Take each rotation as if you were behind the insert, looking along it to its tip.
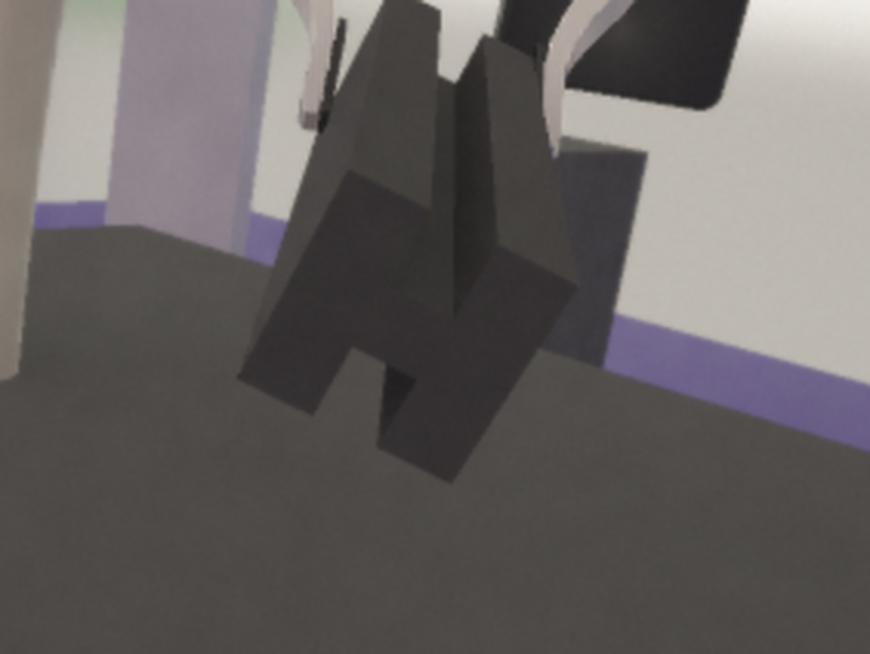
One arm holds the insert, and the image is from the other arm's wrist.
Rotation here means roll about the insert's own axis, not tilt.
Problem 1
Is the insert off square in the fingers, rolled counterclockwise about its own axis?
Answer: Yes

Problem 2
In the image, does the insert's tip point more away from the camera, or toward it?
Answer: Toward
